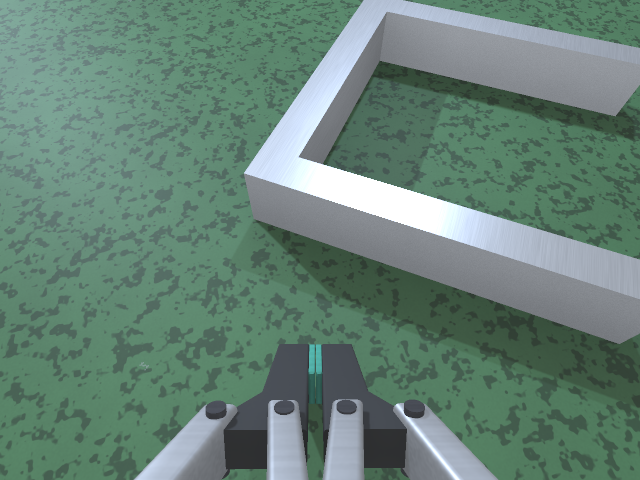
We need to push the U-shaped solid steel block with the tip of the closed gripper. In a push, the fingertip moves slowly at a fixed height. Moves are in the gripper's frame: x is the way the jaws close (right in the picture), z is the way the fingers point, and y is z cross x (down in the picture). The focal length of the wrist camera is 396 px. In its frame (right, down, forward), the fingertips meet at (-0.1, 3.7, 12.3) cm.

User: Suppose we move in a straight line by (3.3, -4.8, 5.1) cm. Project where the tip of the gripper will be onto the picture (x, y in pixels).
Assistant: (394, 187)

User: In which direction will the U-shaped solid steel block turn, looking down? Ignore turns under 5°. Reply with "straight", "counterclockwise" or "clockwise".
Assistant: straight
